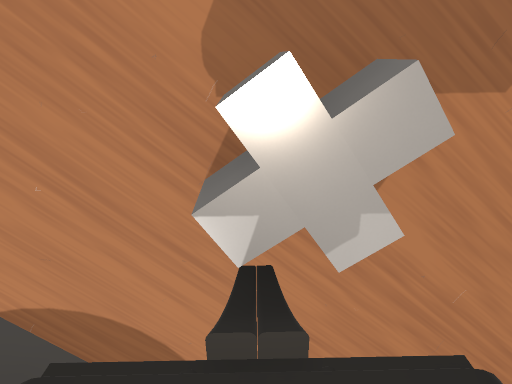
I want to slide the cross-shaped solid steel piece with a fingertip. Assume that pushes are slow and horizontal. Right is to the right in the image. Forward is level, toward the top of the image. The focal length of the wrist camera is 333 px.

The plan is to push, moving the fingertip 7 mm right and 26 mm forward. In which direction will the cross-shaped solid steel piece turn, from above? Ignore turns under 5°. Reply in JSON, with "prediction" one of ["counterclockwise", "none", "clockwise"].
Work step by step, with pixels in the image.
The push goes from [256, 270] to [273, 212].
In the image, it goes mostly up.
The center of mass is at [309, 161].
The push's line passes left of the center of mass.
Pushing up, left of the center of mass, turns it clockwise.
Answer: {"prediction": "clockwise"}

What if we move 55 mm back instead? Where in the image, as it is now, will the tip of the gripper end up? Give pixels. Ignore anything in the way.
[256, 367]

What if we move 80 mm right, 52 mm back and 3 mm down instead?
[420, 355]

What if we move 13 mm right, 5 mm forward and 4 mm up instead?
[288, 265]

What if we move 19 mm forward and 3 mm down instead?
[256, 225]

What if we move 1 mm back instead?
[256, 270]

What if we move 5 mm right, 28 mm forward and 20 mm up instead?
[272, 236]
